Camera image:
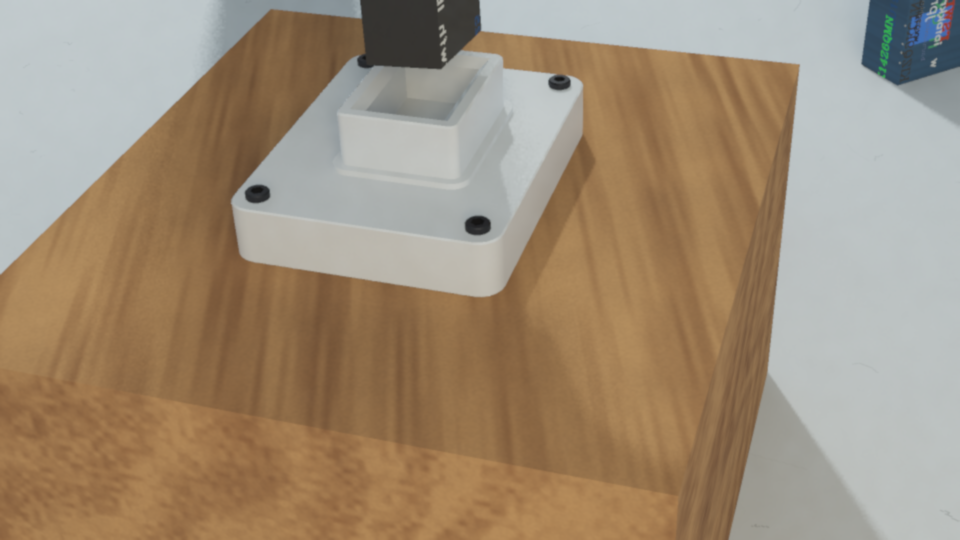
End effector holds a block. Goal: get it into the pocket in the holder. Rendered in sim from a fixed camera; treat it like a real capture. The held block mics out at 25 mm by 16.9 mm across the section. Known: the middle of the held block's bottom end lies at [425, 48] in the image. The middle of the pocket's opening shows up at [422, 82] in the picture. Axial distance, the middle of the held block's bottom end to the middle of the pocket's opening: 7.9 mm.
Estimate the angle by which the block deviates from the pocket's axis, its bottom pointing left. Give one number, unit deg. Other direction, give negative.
-1
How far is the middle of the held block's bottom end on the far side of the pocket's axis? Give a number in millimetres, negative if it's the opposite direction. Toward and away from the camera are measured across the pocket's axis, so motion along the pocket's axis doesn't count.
0.6
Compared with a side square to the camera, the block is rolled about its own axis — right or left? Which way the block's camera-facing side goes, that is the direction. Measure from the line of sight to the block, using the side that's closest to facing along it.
left
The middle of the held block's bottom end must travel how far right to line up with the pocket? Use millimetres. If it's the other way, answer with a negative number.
-1.2
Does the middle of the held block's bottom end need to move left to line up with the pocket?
yes
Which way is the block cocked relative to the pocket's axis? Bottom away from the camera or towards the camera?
towards
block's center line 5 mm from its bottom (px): [423, 25]
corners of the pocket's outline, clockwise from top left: [404, 52], [478, 61], [441, 115], [362, 105]
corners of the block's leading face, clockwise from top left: [366, 65], [410, 28], [481, 31], [442, 70]
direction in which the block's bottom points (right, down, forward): [0.07, 0.88, 0.46]
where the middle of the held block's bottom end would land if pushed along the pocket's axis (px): [427, 81]
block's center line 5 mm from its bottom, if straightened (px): [424, 26]
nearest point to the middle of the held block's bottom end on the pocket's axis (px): [419, 49]
